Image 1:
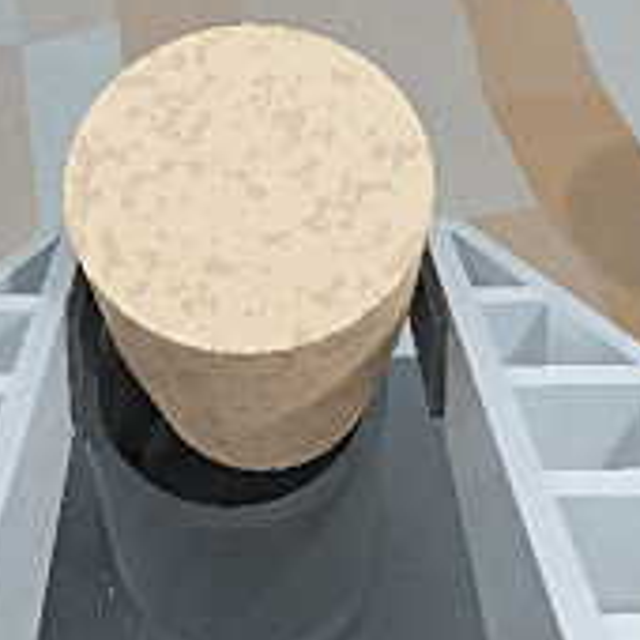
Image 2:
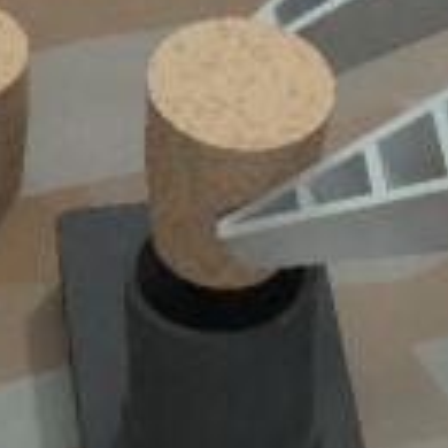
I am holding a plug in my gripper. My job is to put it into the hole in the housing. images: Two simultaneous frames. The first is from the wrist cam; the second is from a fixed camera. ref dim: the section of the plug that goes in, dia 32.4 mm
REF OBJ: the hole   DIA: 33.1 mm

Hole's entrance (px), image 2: (220,269)

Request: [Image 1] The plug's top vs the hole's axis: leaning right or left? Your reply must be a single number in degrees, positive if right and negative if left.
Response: -1
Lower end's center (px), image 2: (221,236)
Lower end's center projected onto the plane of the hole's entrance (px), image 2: (221,254)

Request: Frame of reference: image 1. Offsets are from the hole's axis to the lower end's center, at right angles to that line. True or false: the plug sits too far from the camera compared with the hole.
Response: False

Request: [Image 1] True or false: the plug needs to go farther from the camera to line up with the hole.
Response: True
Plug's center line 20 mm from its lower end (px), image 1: (256,277)

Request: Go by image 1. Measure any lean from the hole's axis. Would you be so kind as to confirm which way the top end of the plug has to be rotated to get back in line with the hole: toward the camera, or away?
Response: Away
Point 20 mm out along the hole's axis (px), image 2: (219,197)
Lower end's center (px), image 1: (263,353)
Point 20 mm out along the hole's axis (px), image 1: (225,280)
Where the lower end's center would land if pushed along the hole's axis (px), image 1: (263,373)
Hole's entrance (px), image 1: (231,368)
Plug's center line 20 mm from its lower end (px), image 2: (230,164)

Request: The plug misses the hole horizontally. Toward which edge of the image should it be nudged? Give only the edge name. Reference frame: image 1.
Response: left

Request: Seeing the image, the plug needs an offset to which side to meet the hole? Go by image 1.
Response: The left
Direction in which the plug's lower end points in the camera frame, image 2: [-0.15, 0.67, 0.73]

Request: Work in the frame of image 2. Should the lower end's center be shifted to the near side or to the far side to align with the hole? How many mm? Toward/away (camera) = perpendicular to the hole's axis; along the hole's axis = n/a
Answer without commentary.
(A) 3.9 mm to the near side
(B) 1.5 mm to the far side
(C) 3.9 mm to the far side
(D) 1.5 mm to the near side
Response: A
